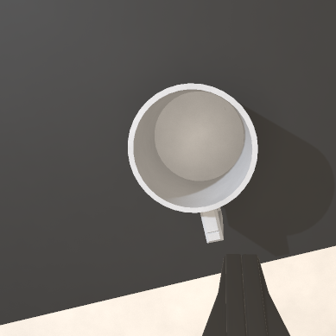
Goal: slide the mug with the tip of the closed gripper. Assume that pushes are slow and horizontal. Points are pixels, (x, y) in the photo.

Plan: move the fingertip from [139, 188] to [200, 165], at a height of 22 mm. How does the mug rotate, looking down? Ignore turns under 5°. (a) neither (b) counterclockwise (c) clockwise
b
